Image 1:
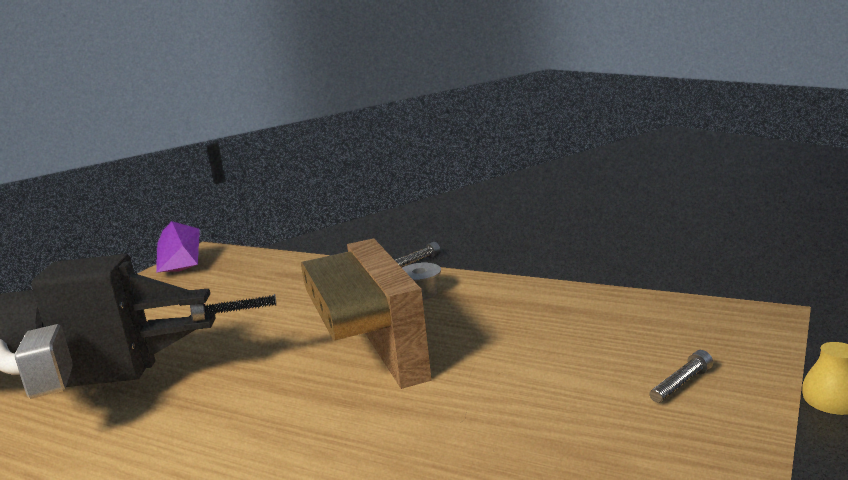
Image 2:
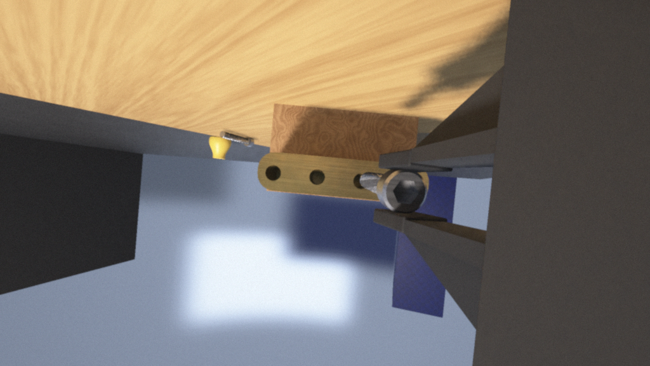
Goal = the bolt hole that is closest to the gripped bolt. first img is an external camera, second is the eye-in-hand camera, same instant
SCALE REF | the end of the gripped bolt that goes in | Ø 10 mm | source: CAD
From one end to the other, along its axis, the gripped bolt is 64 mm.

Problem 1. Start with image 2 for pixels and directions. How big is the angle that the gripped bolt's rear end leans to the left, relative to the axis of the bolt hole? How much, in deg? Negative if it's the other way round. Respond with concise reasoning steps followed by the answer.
Leading end at (367, 180)
50 mm back along its center line: (393, 188)
If it were straight, that would be at (388, 178)
The difference has a component of 5.1 px to the right
At about 2.56 px/mm, that's 5.1 / 2.56 = 2.0 mm
Its rear end leans asin(2.0 / 50) = 2° that way, so its leading end points to the left
Answer: -2
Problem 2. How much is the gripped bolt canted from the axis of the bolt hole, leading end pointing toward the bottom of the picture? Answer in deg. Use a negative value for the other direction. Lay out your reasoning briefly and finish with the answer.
Leading end at (367, 180)
50 mm back along its center line: (393, 188)
If it were straight, that would be at (388, 178)
The difference has a component of 9.8 px toward the bottom of the picture
At about 2.56 px/mm, that's 9.8 / 2.56 = 3.8 mm
Its rear end leans asin(3.8 / 50) = 4° that way, so its leading end points toward the top of the picture
Answer: -4
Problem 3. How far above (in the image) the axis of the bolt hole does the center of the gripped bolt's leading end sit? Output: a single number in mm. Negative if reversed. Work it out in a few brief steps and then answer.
Leading end at (367, 180), bolt hole at (361, 181)
Gap along the axis ≈ 29.8 mm
Pushed straight in, it lands at (361, 180)
Its miss has a component of 0.4 px toward the top of the picture
Scale that way ≈ 1.42 px/mm
Offset = 0.4 / 1.42 = 0.3 mm
Answer: 0.3
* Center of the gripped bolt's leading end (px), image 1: (275, 300)
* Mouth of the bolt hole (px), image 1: (313, 291)
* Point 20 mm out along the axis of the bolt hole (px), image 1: (288, 296)
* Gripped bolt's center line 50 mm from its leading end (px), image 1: (209, 309)
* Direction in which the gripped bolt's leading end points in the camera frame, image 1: [0.96, -0.12, 0.27]
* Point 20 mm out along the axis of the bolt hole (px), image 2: (365, 180)
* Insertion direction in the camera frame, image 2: [0.00, -0.02, 1.00]
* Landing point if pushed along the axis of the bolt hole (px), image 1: (313, 291)
